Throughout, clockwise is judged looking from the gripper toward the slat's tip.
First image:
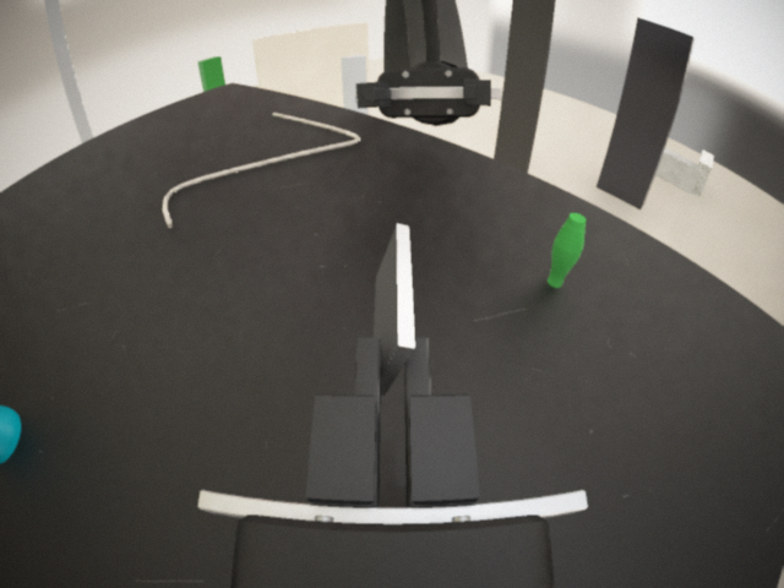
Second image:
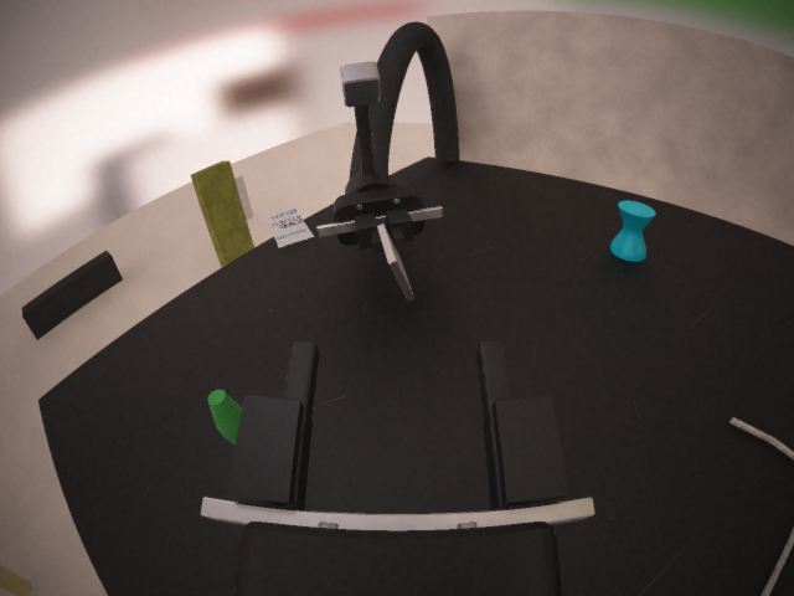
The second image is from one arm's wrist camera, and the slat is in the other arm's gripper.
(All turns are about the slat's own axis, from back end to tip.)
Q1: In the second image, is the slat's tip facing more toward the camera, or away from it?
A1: Toward
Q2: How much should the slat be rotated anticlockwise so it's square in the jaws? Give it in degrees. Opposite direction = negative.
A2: +17
